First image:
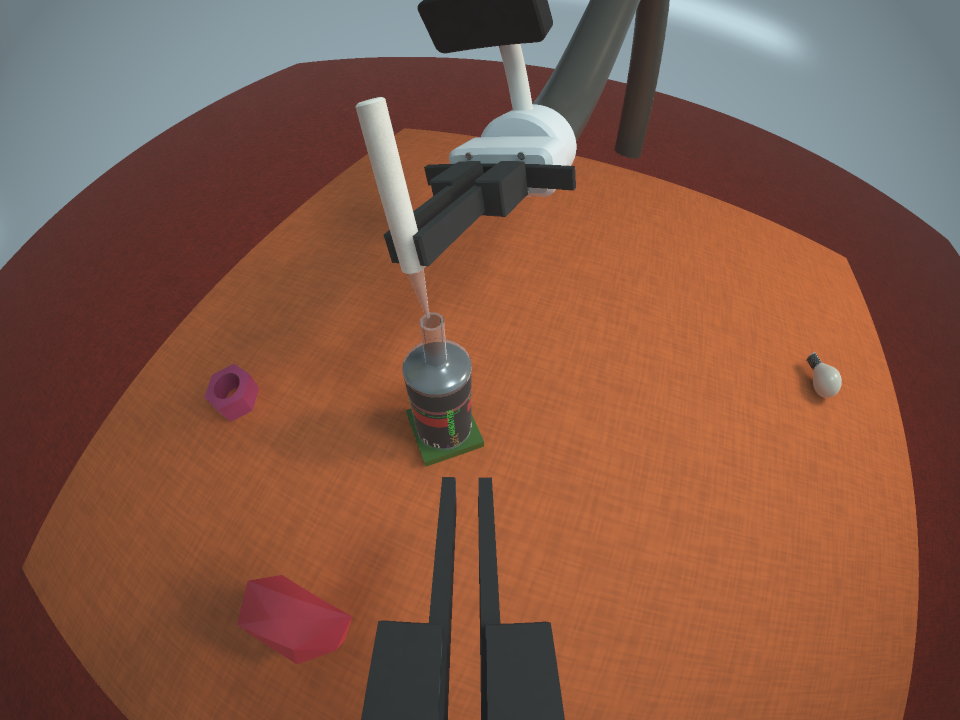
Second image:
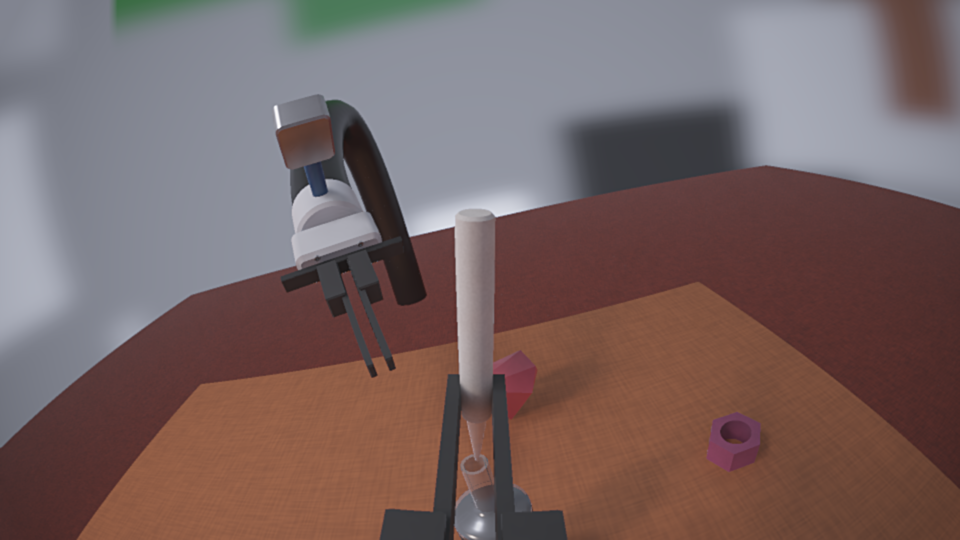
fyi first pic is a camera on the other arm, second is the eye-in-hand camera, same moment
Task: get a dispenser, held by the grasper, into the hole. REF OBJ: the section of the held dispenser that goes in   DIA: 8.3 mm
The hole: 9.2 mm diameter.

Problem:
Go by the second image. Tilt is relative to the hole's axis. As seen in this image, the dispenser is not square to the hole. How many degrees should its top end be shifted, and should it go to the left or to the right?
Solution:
11 degrees, to the left
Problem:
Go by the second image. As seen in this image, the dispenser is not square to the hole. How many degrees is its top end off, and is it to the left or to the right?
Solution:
11 degrees, to the right
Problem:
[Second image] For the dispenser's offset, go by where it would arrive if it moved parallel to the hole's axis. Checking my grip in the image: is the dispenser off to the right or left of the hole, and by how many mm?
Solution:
Right, 1.7 mm
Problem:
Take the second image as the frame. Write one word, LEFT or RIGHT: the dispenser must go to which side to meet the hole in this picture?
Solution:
LEFT
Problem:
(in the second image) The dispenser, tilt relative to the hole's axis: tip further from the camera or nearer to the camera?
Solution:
Further
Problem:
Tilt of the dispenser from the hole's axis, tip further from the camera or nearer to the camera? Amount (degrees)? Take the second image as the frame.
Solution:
8° further
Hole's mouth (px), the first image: (431, 321)
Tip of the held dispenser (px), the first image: (428, 317)
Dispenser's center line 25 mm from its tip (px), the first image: (415, 274)
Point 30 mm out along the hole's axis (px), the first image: (426, 274)
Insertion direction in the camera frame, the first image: [0.00, 0.60, 0.80]
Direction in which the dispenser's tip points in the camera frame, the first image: [0.16, 0.71, 0.68]
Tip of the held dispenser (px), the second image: (477, 459)
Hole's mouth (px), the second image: (474, 463)
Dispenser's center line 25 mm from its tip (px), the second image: (476, 419)
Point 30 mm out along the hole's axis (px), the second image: (456, 412)
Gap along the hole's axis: 2.1 mm
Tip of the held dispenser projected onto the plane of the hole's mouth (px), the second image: (478, 463)
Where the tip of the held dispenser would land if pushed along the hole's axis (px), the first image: (428, 320)
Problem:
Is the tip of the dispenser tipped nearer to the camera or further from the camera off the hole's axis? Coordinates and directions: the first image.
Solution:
Nearer
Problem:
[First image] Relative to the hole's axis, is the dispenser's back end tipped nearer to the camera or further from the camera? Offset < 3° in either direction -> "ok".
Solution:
Further
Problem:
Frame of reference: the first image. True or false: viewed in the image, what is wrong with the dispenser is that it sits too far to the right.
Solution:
False
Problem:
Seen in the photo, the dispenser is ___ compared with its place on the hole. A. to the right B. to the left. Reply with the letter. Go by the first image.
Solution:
B
